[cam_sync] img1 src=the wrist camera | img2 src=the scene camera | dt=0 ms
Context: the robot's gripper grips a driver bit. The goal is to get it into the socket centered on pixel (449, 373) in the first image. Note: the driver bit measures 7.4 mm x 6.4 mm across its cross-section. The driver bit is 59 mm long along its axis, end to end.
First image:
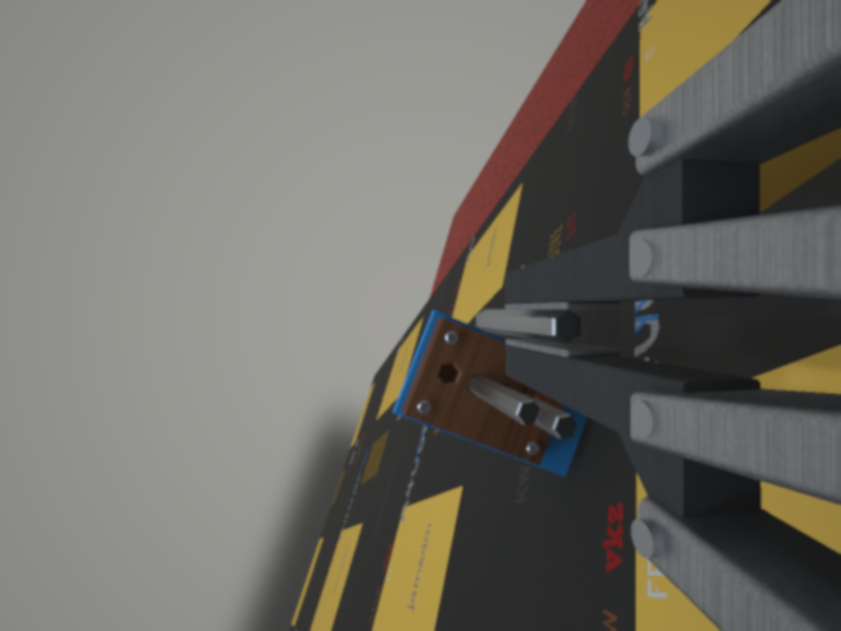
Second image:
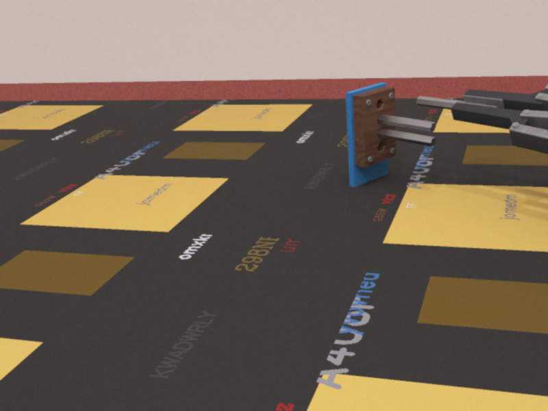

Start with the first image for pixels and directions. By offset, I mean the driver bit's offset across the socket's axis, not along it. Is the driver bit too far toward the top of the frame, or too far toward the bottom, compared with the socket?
Too far toward the top
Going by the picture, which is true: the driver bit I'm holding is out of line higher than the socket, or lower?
higher
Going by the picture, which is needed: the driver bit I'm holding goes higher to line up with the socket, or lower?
lower
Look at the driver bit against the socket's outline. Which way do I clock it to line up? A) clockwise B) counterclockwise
A
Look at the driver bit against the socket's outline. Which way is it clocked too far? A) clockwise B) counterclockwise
B
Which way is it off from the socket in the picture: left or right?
Right
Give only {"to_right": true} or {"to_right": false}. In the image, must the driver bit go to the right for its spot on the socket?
{"to_right": false}
